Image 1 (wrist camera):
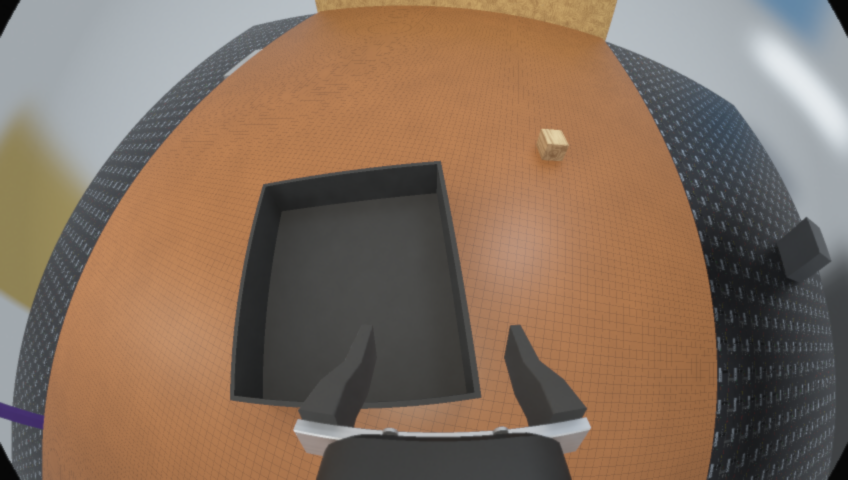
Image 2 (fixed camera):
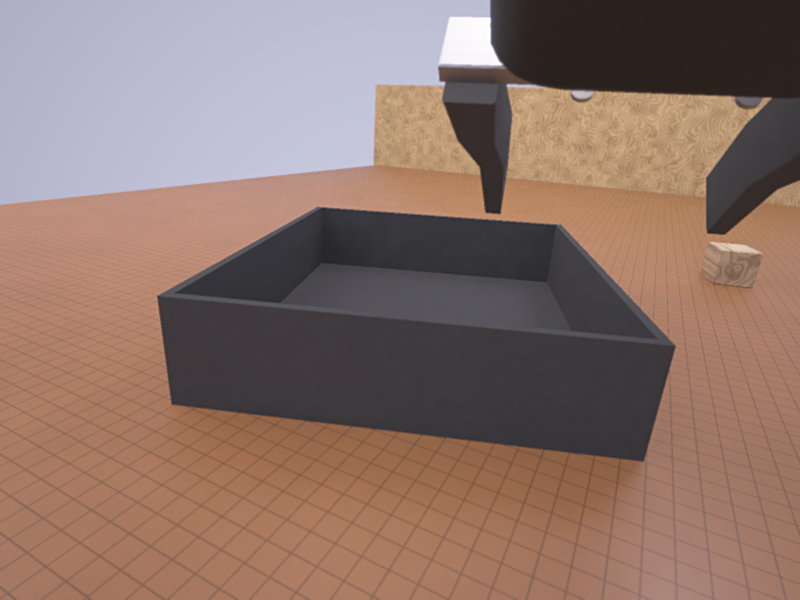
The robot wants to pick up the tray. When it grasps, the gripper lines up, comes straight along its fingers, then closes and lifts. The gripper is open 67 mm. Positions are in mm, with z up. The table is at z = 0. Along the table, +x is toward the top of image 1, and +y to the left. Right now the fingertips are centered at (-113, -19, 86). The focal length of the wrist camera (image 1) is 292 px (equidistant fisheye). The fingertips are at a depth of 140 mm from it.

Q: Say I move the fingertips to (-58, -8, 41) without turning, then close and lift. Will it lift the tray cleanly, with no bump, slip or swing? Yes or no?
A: Yes
